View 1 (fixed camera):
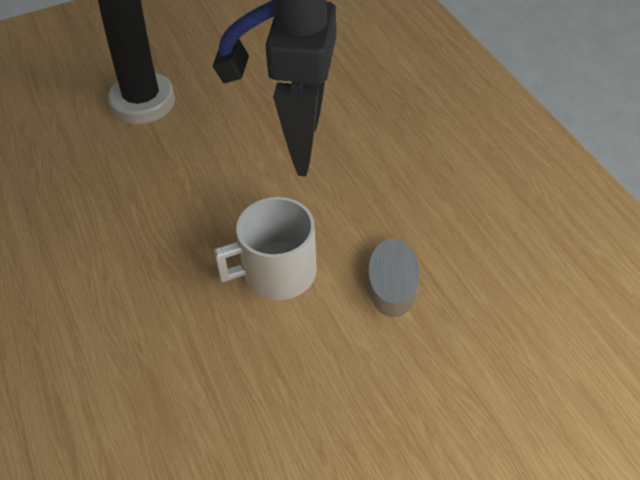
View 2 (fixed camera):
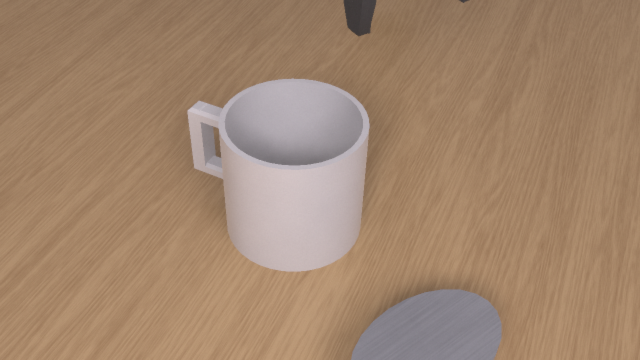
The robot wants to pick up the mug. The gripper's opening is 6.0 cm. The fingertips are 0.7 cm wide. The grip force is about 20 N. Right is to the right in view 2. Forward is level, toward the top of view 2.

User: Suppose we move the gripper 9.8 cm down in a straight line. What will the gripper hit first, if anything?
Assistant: The mug
